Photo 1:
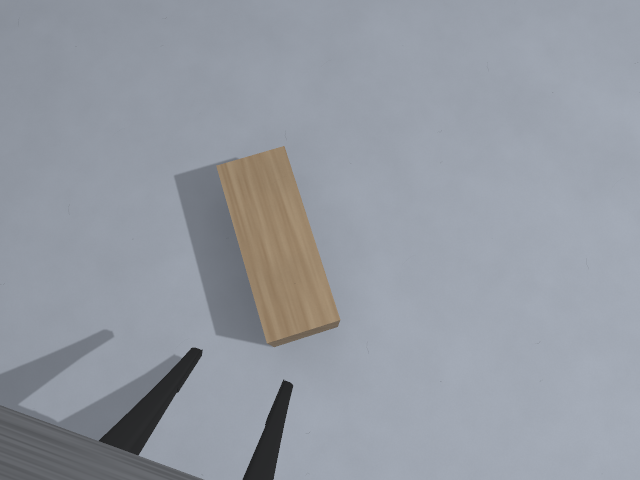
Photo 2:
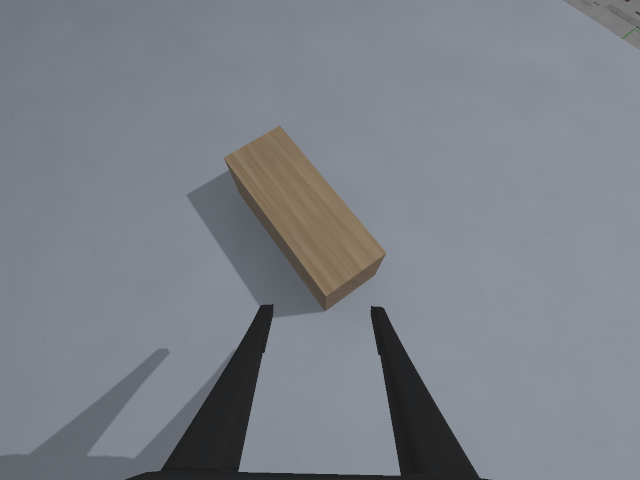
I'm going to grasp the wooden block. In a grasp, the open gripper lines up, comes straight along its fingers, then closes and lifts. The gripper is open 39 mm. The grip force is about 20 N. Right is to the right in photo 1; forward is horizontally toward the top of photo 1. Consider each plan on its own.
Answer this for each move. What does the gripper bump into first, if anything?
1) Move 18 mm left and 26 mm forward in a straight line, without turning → Nothing
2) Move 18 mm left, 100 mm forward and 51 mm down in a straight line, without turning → The wooden block
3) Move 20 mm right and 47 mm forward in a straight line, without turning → Nothing
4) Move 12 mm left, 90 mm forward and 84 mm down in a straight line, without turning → The wooden block
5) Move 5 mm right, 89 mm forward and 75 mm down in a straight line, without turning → The wooden block
